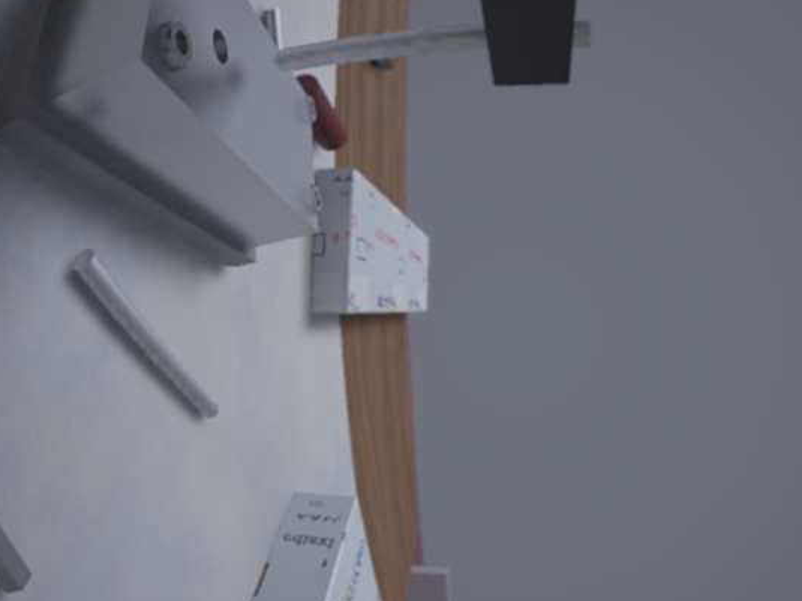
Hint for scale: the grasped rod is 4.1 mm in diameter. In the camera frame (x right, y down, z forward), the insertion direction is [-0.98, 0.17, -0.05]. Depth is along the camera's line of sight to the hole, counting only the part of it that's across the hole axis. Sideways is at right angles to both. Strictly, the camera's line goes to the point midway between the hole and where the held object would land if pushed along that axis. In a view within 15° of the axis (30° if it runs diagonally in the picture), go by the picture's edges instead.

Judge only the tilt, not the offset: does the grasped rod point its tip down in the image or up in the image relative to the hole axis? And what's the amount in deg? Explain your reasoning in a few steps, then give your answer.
Tip at (274, 62)
50 mm back along its center line: (588, 34)
If it were straight, that would be at (578, 8)
The difference has a component of 24.2 px down in the image
At about 6.1 px/mm, that's 24.2 / 6.1 = 4.0 mm
Its back end leans asin(4.0 / 50) = 5° that way, so its tip points up in the image
So: up, 5°
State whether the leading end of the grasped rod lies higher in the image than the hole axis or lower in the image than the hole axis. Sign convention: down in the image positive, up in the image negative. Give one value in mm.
+5.0
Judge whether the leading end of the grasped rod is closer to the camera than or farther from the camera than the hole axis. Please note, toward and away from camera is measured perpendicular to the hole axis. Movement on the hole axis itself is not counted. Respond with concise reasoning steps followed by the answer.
Tip at (274, 62), hole at (220, 46)
Gap along the axis ≈ 5.2 mm
Pushed straight in, it lands at (245, 70)
Its miss has a component of 18.9 px farther from the camera
Scale that way ≈ 2.18 px/mm
Offset = 18.9 / 2.18 = 8.7 mm
So: farther
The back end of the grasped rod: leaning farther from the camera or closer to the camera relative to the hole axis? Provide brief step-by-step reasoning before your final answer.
If it were straight, the grasped rod would be seen about 74° from end-on
It's seen about 65° from end-on
Its back end leans 74 - 65 = 9° closer to the camera, so its tip points farther from the camera
So: closer
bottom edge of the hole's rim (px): (224, 64)
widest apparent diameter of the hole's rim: 36 px
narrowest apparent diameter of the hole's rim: 14 px
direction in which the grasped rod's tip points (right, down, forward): [-1.00, 0.02, 0.04]
